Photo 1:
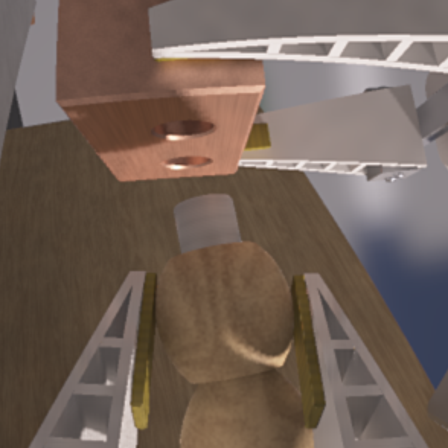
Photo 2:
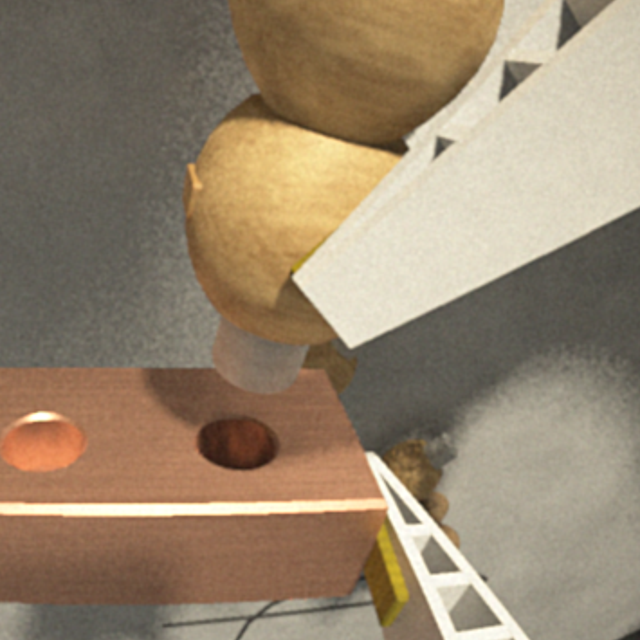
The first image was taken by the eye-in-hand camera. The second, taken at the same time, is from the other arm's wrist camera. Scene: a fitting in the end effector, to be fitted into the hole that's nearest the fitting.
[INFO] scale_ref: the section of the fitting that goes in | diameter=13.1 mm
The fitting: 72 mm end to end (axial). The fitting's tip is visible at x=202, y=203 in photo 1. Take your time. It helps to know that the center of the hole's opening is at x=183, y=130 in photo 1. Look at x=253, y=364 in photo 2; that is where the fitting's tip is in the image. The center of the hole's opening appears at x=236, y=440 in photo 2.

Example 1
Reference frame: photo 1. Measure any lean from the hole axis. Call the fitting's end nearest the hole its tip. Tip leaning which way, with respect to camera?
Away from the camera.

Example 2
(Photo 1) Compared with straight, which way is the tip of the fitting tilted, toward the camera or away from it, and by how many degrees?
Away from the camera, 7°

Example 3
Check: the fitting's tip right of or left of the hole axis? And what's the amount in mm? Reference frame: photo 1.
Right, 3 mm

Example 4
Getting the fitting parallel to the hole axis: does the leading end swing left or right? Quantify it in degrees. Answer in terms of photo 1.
Right, 7°

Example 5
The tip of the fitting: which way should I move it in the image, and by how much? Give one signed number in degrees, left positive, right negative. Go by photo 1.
-7°

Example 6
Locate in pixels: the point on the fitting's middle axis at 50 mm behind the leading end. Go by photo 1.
x=248, y=431

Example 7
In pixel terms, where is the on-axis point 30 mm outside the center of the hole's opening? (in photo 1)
x=192, y=264

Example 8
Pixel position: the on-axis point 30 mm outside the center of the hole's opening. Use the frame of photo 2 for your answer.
x=259, y=274

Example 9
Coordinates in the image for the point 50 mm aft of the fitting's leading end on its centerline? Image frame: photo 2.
x=356, y=17

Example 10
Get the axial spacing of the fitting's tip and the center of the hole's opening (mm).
17 mm

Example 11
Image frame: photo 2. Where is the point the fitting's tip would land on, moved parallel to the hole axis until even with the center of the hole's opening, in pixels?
x=239, y=452

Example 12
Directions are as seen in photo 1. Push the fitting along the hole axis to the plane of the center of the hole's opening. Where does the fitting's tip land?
x=197, y=129

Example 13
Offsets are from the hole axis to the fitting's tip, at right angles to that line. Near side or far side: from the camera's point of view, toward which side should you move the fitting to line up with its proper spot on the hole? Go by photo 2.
Far side

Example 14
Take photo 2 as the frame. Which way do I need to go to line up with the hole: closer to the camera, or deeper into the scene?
Deeper into the scene.
